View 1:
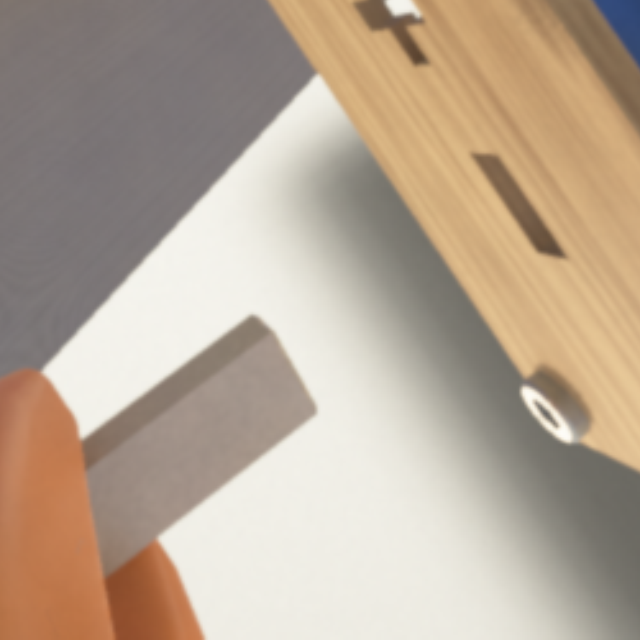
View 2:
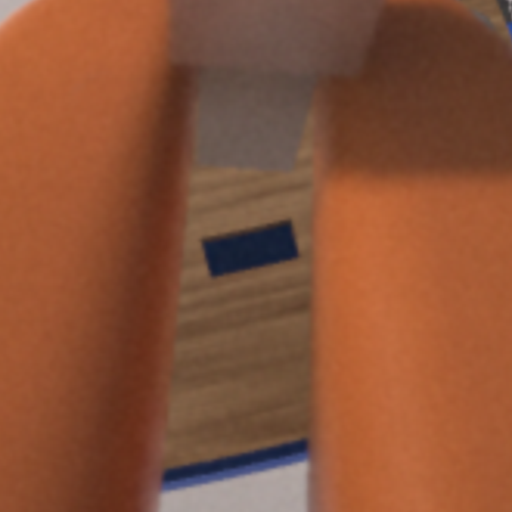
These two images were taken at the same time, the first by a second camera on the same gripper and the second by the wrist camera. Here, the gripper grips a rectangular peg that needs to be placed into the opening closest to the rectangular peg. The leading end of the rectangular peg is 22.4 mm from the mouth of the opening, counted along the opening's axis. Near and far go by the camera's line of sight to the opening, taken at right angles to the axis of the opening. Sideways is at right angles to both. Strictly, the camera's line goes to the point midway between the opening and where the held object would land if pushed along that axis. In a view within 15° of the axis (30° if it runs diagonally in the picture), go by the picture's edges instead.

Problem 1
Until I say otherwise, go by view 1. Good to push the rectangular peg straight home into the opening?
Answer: Not yet. Turn the rectangular peg 17.7° counterclockwise, as seen from its rear end. Shift the rectangular peg 2 mm down in the image and 4 mm toward the camera. Then slide it straight in.
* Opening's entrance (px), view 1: [517, 205]
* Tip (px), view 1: [288, 360]
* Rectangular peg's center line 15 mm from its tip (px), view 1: [139, 473]
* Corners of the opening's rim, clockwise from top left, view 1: [468, 152], [497, 154], [569, 260], [537, 253]
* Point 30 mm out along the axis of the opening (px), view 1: [231, 434]
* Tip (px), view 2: [245, 153]
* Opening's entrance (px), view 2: [251, 248]
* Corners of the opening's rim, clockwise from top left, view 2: [200, 238], [291, 218], [303, 257], [210, 278]
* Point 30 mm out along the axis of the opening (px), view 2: [261, 175]
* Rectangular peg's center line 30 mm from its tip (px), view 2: [262, 32]
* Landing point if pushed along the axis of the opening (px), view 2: [240, 210]
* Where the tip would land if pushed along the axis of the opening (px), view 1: [489, 200]
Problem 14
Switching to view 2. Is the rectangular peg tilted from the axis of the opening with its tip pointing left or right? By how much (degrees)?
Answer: Left, 1.0°
